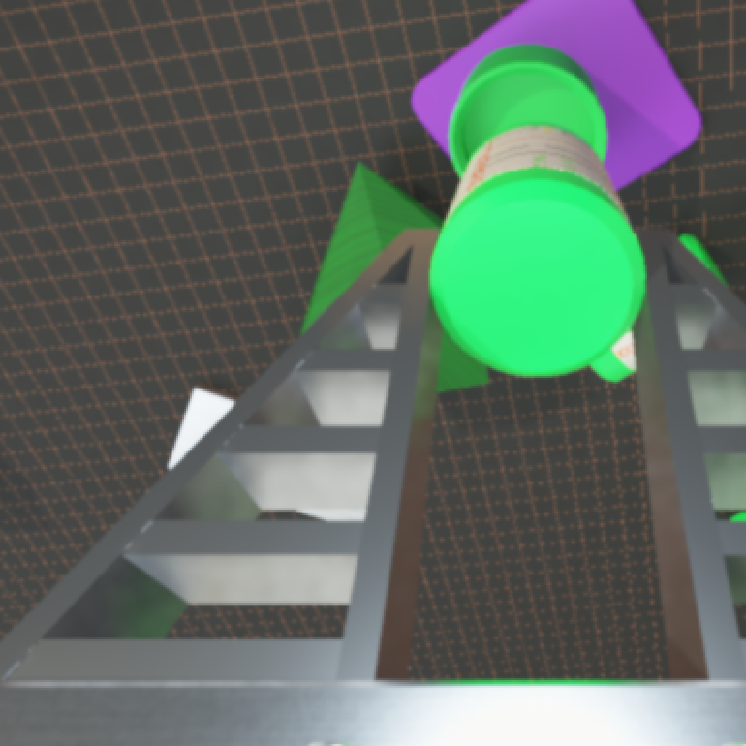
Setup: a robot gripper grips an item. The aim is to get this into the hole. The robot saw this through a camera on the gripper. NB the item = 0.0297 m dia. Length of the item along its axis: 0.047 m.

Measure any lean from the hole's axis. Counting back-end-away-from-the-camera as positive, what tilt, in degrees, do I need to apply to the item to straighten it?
7 degrees
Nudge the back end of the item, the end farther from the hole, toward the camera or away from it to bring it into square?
Away from it
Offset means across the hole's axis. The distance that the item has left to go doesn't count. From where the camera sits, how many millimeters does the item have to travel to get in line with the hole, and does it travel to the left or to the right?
1.8 mm, to the left
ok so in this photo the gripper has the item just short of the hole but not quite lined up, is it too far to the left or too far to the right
too far to the right
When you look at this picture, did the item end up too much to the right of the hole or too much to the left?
right
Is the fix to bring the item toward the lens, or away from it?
Away from the lens, 3.8 mm.
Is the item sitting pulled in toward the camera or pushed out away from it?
Pulled in toward the camera, 3.8 mm.
